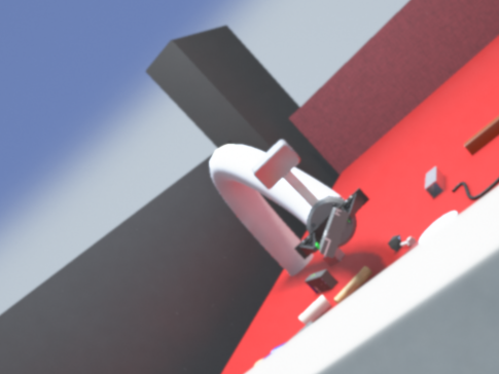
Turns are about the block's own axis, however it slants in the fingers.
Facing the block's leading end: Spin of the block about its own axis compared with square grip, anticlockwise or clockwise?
Anticlockwise
